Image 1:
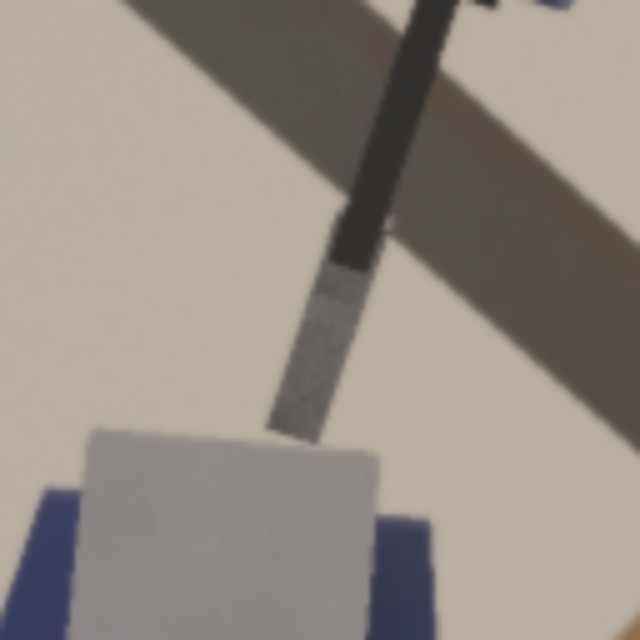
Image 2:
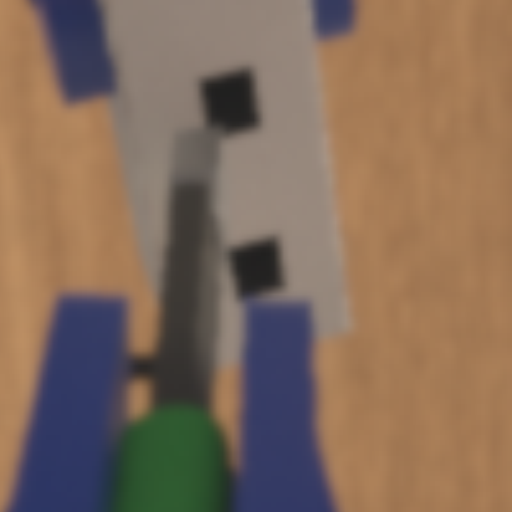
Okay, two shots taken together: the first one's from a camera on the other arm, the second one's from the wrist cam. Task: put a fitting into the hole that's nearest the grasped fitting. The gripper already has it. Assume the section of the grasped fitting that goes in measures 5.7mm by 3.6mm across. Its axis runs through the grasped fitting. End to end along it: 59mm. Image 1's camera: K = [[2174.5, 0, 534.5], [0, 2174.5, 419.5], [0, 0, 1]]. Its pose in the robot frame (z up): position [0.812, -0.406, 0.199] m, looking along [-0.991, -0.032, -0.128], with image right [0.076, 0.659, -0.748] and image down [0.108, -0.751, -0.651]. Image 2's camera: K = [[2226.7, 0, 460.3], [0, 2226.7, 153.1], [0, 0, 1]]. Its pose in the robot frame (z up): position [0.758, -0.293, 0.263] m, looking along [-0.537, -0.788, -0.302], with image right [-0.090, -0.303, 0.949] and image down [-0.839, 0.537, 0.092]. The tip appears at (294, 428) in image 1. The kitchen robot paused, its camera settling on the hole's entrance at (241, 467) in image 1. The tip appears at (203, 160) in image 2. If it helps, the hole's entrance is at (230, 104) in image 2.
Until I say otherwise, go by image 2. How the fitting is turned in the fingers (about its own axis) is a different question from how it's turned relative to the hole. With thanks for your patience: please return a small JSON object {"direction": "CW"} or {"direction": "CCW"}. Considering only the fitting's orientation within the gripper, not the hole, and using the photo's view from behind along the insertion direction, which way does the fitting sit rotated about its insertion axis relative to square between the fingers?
{"direction": "CCW"}
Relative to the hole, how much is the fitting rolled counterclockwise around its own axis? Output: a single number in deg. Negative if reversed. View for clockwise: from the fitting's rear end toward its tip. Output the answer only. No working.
-2
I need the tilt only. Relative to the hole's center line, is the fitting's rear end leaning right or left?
Left
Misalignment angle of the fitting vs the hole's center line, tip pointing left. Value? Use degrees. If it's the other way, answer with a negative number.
-10
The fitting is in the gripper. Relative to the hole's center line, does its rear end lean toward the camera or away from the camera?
Toward
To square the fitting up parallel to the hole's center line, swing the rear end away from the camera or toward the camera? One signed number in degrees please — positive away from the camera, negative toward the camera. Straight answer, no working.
+20
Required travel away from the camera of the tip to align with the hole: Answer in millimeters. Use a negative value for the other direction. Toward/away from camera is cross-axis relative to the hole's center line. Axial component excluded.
-2
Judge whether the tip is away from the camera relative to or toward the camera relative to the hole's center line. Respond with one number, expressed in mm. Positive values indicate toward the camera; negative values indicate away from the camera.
-2
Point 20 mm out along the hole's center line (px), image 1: (268, 164)
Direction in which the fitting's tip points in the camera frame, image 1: [-0.33, 0.92, 0.20]
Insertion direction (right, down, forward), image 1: [-0.08, 0.99, -0.08]
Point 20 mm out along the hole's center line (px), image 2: (300, 278)
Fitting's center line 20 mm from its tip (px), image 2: (193, 283)
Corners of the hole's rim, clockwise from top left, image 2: (197, 79), (252, 65), (262, 128), (208, 142)
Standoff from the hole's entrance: 3 mm
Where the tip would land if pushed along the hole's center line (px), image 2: (193, 136)
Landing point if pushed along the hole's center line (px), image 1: (290, 472)
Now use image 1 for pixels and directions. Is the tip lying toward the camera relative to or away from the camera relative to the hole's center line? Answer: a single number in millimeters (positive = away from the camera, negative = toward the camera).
+2
